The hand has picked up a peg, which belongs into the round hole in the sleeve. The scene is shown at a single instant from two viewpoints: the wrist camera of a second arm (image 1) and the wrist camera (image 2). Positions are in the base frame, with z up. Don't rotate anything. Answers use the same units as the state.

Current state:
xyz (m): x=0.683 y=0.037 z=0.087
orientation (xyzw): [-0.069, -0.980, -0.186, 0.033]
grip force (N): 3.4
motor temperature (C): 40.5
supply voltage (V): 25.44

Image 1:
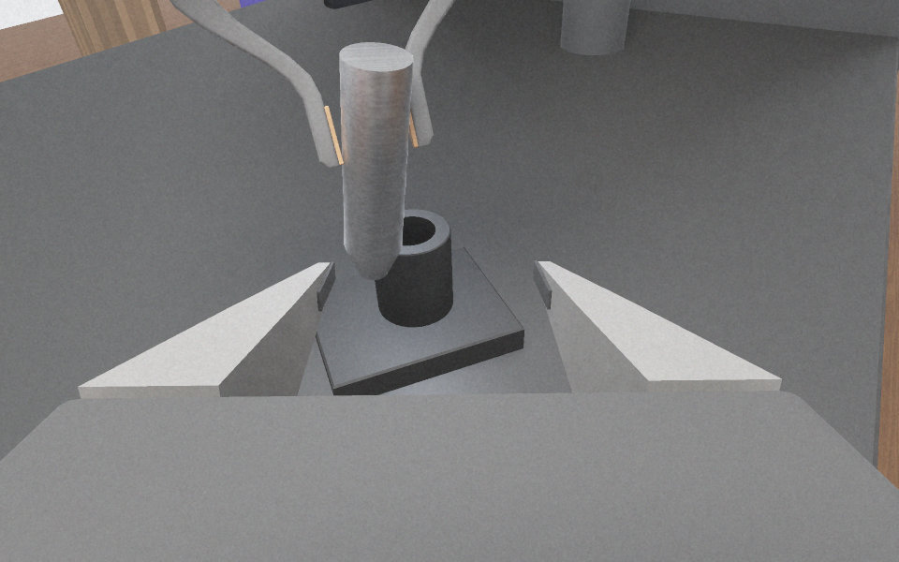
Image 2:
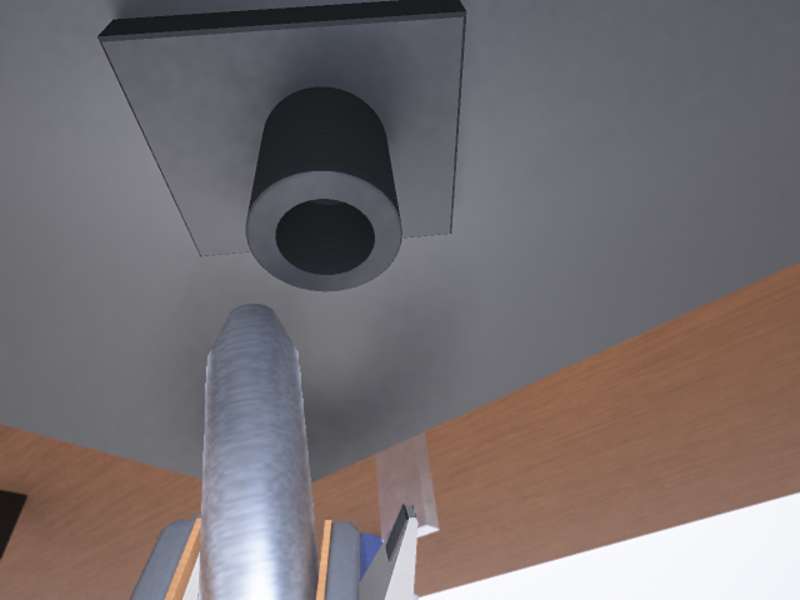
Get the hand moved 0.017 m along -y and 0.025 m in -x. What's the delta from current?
x=-0.025 y=-0.017 z=0.000
